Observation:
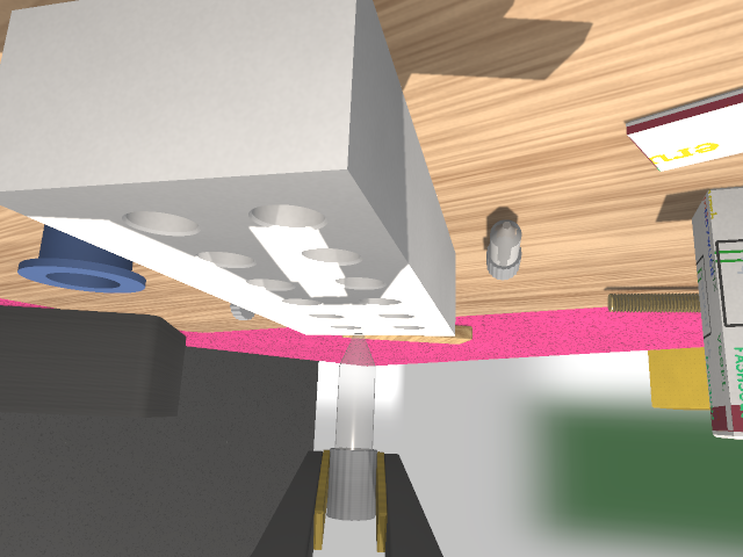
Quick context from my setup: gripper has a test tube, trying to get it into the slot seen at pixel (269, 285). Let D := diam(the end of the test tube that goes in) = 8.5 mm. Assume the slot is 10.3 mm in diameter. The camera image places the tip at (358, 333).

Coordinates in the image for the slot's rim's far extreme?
(271, 290)
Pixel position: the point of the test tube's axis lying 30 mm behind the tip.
(352, 468)
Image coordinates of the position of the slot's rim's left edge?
(245, 283)
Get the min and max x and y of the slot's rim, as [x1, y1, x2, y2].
[245, 279, 293, 290]
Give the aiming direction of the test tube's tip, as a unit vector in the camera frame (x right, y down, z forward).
[0.04, -0.97, 0.23]
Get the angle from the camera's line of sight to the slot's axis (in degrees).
77.7 degrees
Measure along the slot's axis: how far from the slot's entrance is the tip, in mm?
8.2 mm
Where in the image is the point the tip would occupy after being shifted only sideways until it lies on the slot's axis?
(266, 322)
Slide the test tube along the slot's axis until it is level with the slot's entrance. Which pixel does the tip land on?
(360, 299)
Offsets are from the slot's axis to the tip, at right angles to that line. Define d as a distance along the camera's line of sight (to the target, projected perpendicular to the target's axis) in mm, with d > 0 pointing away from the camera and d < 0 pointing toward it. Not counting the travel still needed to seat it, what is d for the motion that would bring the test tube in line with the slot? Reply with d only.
-9.1
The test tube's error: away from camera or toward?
Away from the camera.
